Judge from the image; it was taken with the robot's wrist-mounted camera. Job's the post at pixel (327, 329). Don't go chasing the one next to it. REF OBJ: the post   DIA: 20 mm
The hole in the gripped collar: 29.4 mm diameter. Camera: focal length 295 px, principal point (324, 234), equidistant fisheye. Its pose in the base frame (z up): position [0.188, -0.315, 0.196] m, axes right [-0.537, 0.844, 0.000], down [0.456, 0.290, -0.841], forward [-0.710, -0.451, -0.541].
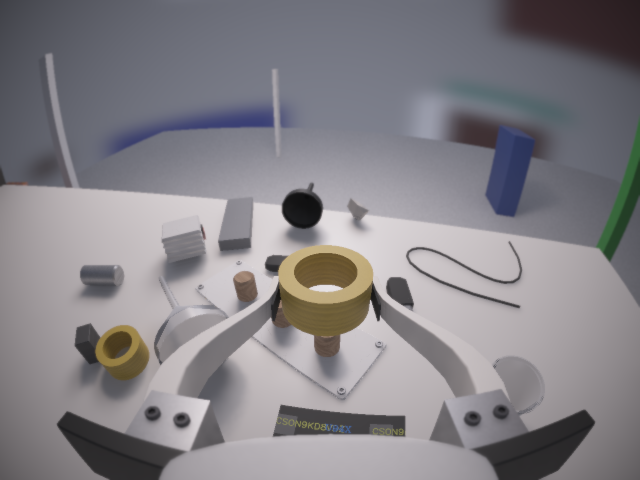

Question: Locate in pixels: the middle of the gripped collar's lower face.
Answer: (325, 303)

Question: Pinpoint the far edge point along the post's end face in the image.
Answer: (327, 320)

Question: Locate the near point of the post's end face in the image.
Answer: (327, 337)

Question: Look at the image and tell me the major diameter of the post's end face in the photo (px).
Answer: 22 px

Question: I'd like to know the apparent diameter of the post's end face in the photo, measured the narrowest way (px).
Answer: 17 px

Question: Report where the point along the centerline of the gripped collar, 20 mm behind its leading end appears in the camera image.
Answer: (325, 272)

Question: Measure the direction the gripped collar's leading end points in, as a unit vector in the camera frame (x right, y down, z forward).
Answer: [0.00, 0.86, 0.51]

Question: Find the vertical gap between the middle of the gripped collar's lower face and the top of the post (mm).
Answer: 61.3 mm

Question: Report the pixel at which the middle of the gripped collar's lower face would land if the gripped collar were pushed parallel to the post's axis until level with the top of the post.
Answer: (325, 367)

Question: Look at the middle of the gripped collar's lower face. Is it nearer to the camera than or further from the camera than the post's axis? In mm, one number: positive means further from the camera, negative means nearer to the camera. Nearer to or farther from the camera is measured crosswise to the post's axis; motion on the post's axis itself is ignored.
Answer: -32.8

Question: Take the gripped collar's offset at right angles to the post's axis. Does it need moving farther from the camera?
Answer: Yes.

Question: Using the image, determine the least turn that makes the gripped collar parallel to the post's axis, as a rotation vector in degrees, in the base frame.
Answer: [-1, 2, 0]

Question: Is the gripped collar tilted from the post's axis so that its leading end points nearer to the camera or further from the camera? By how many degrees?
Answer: nearer, 2°

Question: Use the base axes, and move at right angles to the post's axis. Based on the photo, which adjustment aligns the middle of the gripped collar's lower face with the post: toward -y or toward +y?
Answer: -y

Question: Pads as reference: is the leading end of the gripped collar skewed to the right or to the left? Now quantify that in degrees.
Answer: 0°

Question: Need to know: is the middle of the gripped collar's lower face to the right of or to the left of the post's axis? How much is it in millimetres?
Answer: left, 1.0 mm

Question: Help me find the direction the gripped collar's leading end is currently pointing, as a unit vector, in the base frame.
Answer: [0.03, 0.02, -1.00]
